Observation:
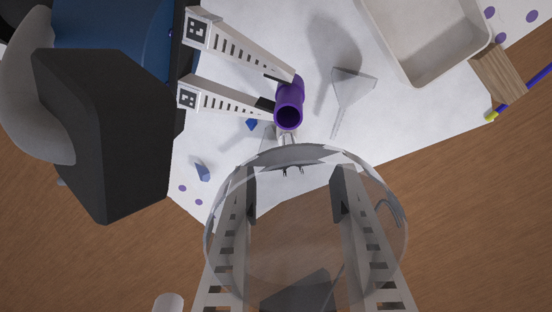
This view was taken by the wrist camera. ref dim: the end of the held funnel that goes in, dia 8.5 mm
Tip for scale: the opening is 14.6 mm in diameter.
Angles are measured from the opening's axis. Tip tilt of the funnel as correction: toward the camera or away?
As correction, the tip should be tilted 9° toward the camera.

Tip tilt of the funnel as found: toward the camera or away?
As found, the tip is tilted 9° away from the camera.

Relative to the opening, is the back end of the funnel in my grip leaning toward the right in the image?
Yes

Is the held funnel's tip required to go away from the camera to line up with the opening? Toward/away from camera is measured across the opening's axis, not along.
No

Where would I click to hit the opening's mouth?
(288, 117)

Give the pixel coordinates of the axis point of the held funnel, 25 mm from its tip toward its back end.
(290, 155)

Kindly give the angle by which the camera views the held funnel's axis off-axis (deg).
21

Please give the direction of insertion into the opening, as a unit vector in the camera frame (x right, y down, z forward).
[0.08, -0.56, 0.83]

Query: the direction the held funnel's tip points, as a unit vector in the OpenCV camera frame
[-0.01, -0.43, 0.90]

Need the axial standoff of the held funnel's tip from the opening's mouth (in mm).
15.2

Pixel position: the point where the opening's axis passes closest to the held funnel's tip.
(286, 129)

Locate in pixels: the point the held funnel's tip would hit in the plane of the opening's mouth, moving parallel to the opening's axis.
(288, 124)

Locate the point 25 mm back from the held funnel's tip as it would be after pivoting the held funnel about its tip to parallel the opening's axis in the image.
(285, 162)
